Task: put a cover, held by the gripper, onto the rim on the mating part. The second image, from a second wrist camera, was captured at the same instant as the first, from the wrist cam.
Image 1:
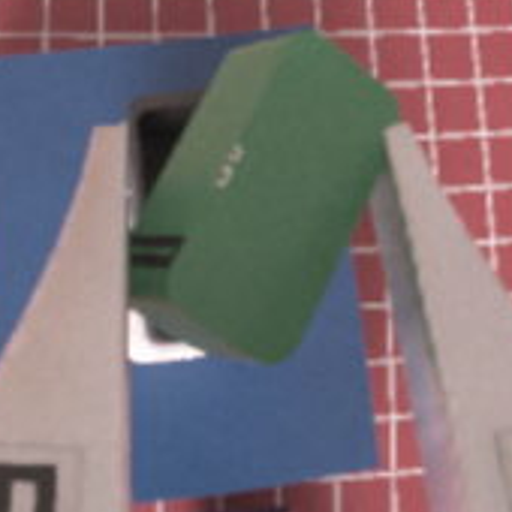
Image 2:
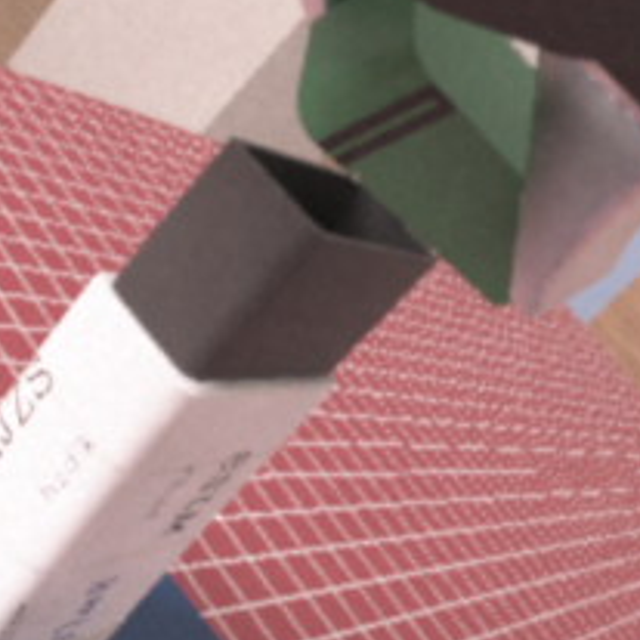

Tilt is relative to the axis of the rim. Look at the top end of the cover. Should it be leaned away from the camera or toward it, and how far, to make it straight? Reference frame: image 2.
Away from the camera, 20 degrees

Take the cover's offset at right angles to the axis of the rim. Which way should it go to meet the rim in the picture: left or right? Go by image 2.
Left

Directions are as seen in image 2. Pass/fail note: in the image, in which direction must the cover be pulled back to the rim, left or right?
Left

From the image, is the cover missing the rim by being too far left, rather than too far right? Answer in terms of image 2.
No

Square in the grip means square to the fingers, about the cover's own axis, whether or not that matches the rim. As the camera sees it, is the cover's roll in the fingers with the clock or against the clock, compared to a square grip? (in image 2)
with the clock

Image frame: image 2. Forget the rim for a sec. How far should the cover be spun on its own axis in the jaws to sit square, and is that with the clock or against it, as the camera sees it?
31 degrees against the clock

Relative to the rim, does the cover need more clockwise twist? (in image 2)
No.

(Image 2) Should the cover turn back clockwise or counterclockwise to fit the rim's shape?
counterclockwise

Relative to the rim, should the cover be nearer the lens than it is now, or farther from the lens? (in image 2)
Farther

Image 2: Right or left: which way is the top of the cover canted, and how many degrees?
Right, 18 degrees

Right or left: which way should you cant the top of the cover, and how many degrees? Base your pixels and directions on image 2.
Left, 18 degrees
